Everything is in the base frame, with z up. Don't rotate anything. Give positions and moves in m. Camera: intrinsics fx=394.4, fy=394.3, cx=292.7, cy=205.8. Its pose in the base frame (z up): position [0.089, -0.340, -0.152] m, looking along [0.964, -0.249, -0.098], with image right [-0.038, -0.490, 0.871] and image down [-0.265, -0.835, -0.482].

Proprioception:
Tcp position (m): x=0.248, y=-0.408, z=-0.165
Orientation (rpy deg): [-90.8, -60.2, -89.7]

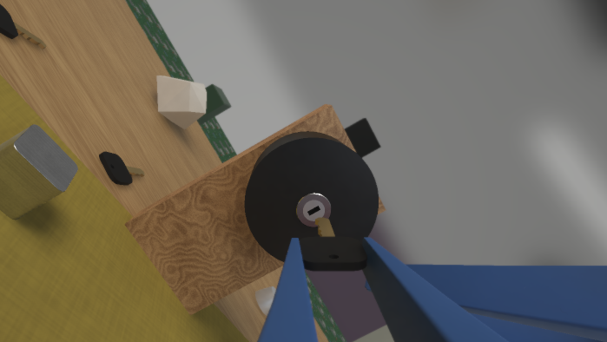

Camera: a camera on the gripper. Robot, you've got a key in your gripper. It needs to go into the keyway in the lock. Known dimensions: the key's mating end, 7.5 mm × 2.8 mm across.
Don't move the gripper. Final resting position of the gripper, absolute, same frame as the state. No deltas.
x=0.248, y=-0.408, z=-0.165
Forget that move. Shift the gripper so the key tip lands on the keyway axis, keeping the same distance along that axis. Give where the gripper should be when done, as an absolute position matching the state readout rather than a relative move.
x=0.248, y=-0.411, z=-0.168
